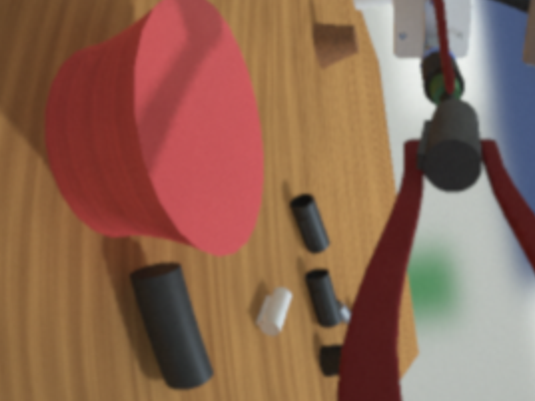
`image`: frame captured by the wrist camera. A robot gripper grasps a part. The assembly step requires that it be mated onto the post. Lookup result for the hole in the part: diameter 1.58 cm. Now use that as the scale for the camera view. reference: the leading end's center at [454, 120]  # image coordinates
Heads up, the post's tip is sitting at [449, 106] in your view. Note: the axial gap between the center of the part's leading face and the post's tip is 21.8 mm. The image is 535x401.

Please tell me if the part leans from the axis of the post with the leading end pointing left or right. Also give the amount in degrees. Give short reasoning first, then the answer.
Leading end at [454, 120]
30 mm back along its center line: [453, 152]
If it were straight, that would be at [464, 155]
The difference has a component of 9.6 px left
At about 2.99 px/mm, that's 9.6 / 2.99 = 3.2 mm
Its tail end leans asin(3.2 / 30) = 6° that way, so its leading end points right
So: 6° right
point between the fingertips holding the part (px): [450, 141]
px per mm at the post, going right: 2.3
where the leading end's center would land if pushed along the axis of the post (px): [449, 101]
